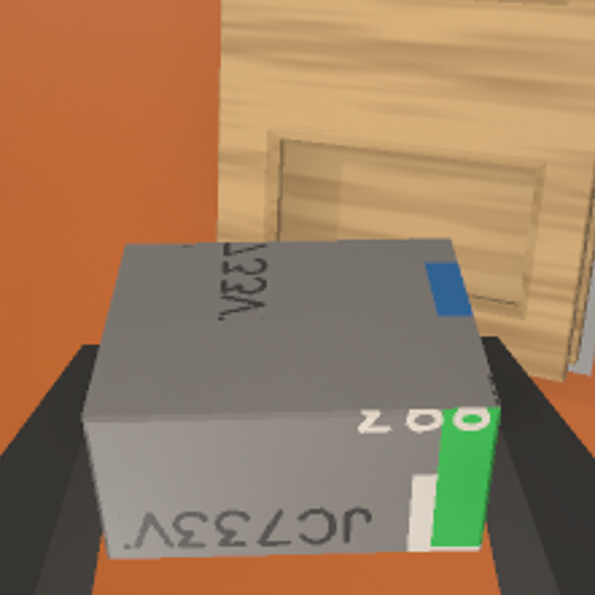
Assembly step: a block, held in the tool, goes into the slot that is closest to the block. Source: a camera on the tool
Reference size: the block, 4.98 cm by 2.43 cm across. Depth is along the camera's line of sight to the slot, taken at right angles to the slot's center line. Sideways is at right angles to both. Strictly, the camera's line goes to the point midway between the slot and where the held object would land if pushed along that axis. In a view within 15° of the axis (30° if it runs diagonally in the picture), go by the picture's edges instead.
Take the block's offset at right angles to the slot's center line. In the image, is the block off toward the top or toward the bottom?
Bottom
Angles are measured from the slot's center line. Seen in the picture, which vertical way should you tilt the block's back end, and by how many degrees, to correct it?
Up, 28°
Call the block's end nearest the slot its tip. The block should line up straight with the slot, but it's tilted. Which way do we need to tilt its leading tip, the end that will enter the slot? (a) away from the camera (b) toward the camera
b
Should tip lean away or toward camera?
toward
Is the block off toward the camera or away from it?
away
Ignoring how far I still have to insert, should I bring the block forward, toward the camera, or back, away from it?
I should bring it forward.
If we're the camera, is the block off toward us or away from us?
away from us
